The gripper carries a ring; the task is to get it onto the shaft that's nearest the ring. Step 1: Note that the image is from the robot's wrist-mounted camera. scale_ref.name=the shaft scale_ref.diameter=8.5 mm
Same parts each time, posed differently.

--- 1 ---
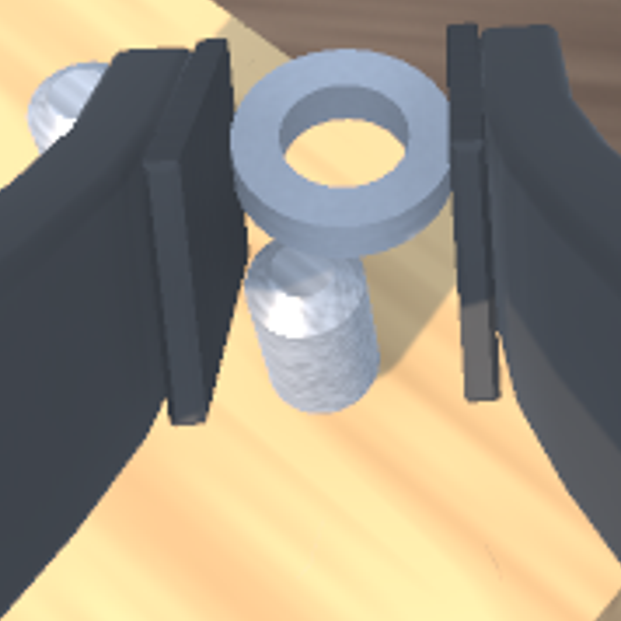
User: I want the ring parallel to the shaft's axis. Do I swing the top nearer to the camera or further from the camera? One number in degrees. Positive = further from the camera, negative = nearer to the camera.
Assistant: -5

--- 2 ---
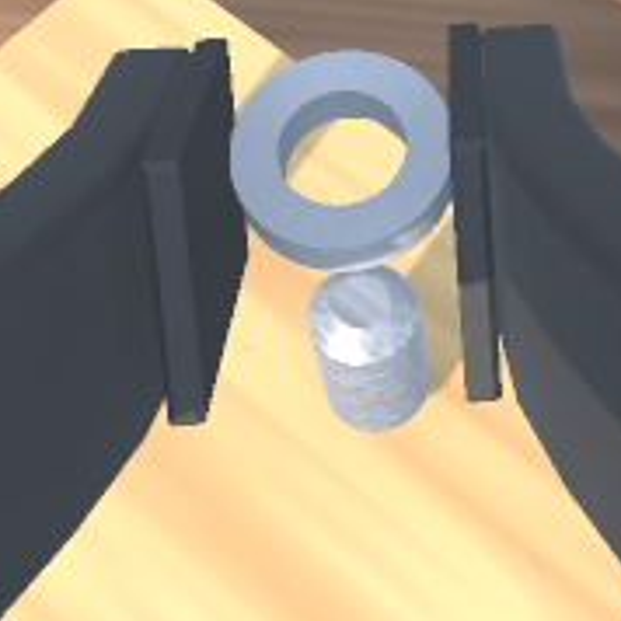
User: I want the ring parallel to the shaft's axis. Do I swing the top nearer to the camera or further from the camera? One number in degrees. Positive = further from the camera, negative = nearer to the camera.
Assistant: 2

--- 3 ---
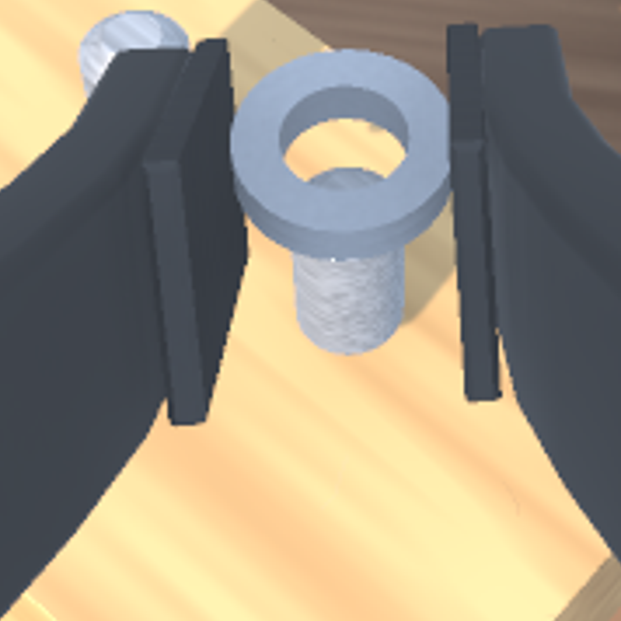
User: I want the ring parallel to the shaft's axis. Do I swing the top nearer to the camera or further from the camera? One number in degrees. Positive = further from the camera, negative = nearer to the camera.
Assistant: 1

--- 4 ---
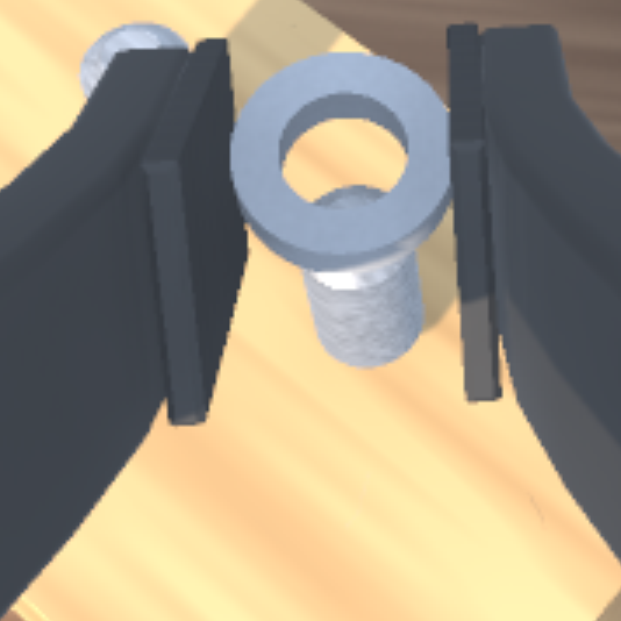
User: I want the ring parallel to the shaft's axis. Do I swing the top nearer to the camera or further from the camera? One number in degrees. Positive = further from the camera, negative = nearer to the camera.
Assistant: 6

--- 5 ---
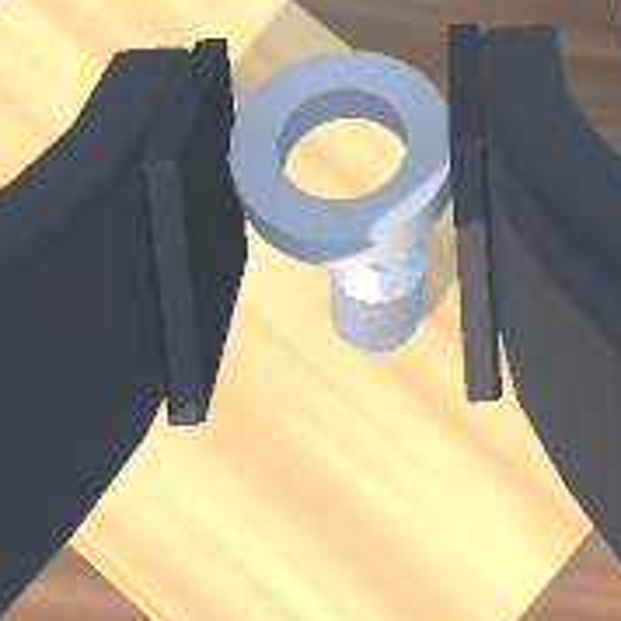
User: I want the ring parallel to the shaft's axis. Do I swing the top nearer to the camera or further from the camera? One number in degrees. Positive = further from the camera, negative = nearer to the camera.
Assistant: -6

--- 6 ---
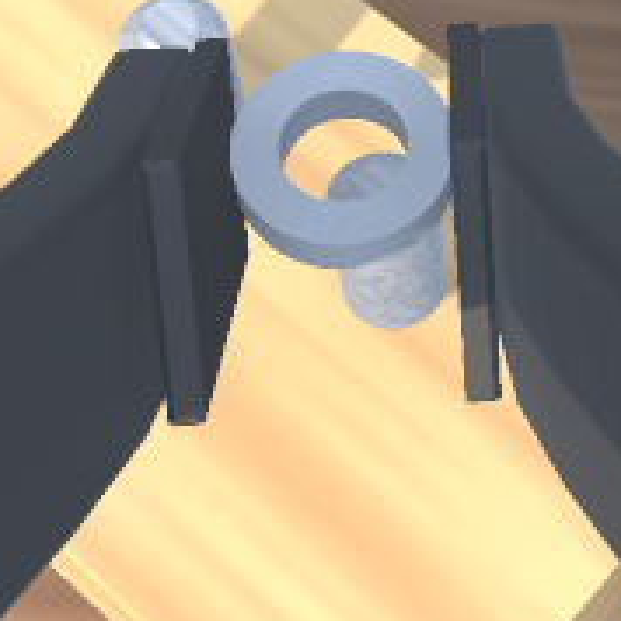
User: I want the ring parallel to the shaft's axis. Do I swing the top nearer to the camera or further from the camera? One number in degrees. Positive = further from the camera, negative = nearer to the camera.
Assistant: 2

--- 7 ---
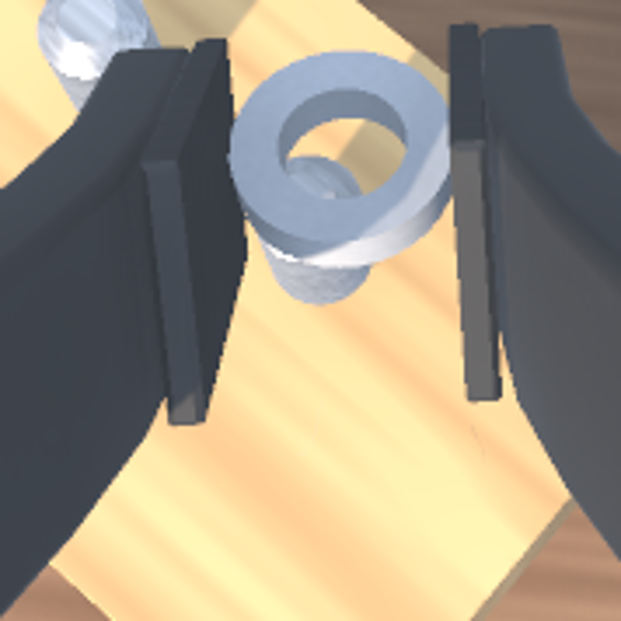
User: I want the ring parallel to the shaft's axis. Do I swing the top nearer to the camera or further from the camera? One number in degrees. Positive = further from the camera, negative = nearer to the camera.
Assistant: -12

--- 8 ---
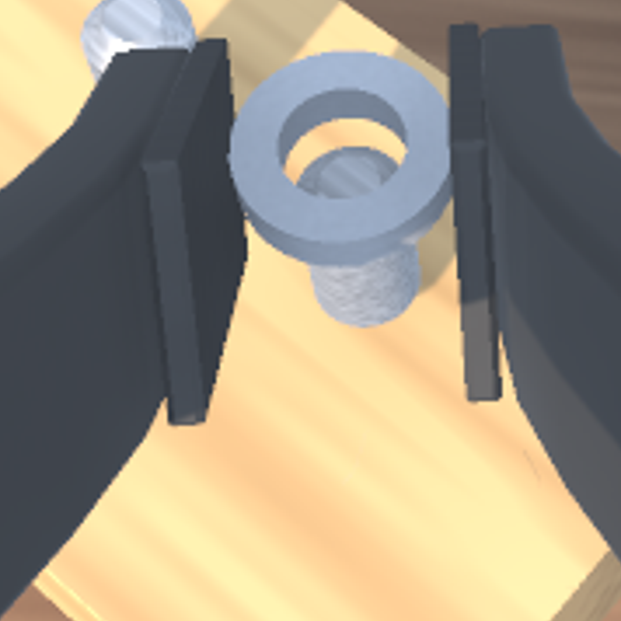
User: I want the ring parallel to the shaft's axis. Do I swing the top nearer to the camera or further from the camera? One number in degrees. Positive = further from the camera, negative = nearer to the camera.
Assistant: 0
